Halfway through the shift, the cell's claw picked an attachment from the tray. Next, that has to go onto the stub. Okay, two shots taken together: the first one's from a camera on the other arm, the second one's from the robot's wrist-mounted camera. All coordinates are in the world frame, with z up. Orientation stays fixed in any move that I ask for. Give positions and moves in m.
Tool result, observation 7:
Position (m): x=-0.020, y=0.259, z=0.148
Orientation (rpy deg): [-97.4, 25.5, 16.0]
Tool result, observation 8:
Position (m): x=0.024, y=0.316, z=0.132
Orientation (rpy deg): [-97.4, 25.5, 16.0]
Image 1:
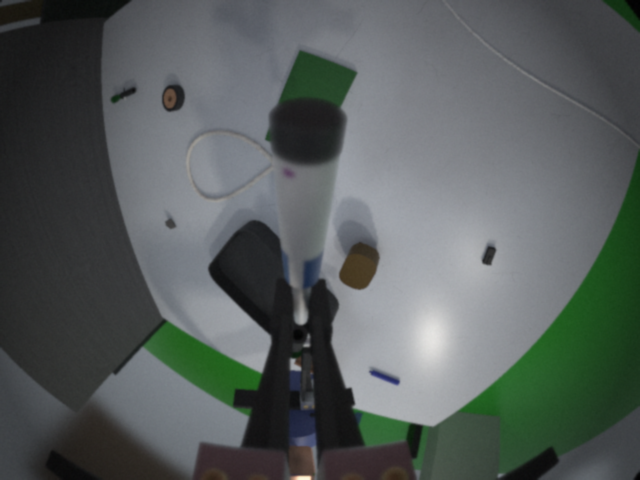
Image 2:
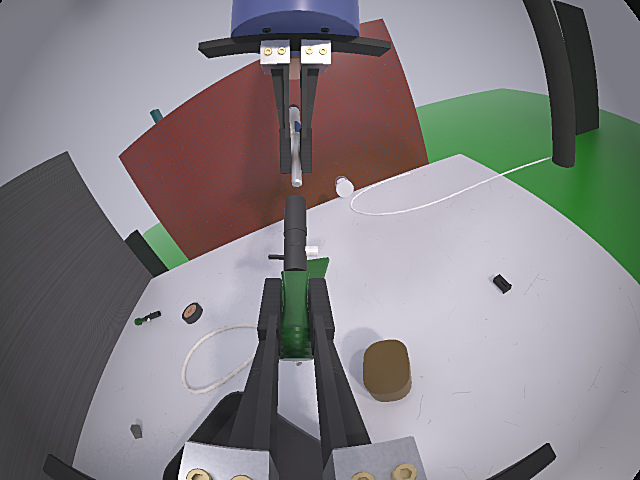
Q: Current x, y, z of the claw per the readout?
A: x=0.024, y=0.316, z=0.132

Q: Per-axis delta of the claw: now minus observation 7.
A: x=0.044, y=0.057, z=-0.016
